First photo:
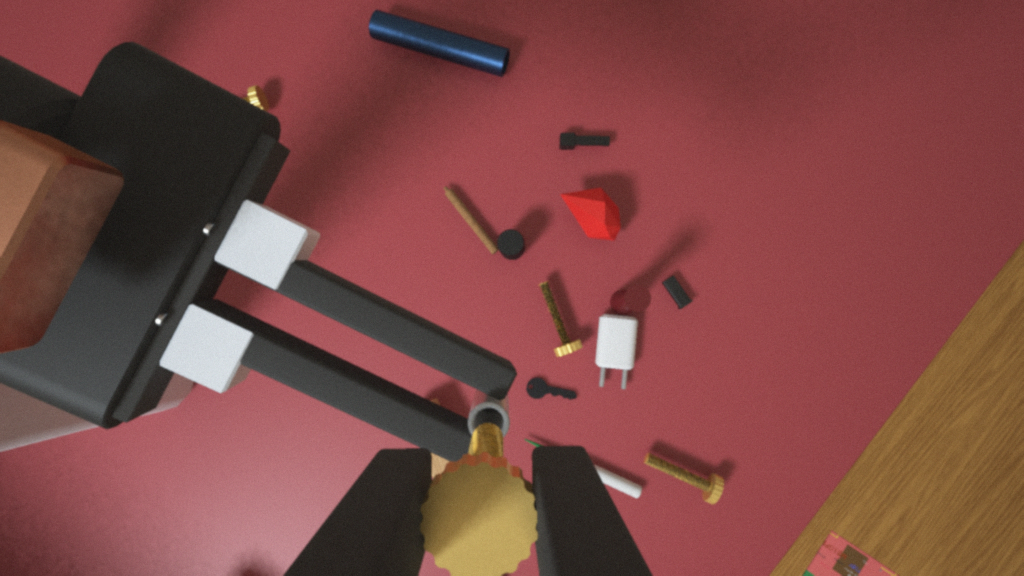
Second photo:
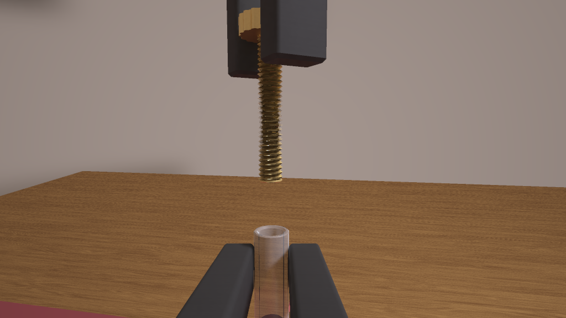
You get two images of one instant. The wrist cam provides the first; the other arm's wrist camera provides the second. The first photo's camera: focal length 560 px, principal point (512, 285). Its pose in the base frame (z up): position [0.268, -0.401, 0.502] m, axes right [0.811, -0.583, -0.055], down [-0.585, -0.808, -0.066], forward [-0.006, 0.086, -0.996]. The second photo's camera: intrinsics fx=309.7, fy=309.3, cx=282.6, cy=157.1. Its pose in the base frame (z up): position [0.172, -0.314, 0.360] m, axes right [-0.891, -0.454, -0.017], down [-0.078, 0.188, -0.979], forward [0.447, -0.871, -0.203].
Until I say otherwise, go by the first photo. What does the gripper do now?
It's lined up and straight, so slide it straight in.
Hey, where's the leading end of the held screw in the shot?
(487, 438)
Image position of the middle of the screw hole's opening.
(488, 422)
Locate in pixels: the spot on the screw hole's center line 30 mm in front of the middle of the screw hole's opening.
(486, 446)
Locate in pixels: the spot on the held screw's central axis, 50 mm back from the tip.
(481, 496)
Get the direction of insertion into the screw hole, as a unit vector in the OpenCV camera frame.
[-0.02, 0.01, 1.00]
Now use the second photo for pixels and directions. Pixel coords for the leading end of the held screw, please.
(270, 180)
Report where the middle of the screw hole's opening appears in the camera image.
(271, 230)
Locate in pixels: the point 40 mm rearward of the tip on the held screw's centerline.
(270, 81)
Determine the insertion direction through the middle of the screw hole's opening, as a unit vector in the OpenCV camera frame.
[0.00, 0.99, 0.11]
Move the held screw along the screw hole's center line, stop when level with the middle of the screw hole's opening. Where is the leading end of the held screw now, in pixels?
(270, 230)
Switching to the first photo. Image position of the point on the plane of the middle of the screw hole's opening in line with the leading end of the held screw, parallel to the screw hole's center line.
(489, 422)
